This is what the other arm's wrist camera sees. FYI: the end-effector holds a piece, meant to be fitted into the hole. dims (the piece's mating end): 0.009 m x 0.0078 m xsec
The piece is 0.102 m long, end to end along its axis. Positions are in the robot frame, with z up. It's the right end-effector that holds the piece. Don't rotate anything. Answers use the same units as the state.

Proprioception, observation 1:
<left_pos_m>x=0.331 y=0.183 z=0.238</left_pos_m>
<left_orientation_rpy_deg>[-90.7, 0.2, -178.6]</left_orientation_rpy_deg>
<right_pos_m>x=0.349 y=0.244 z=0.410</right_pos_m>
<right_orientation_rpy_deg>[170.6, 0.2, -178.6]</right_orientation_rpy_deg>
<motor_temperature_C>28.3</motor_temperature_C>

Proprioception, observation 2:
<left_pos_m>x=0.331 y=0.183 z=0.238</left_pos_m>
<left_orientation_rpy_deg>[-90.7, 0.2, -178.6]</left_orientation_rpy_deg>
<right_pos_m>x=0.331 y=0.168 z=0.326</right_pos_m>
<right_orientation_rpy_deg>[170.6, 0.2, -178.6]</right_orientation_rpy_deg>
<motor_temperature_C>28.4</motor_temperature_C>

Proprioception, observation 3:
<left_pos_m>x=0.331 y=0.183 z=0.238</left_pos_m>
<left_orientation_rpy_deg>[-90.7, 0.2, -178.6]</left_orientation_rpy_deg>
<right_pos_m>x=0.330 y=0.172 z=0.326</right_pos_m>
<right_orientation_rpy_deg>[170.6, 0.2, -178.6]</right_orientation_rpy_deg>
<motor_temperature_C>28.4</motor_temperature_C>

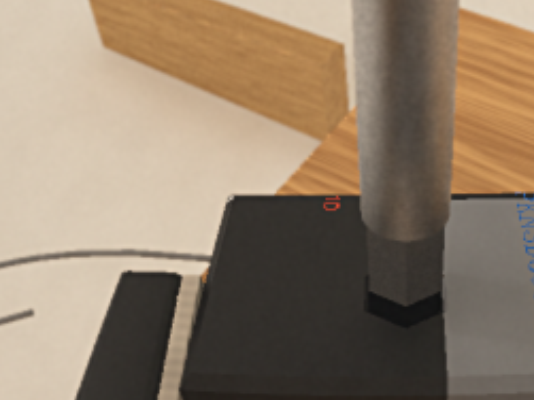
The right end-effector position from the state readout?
x=0.330 y=0.172 z=0.326
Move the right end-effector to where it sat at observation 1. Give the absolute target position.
x=0.349 y=0.244 z=0.410
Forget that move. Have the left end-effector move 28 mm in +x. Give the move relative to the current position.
x=0.028 y=0.000 z=0.000
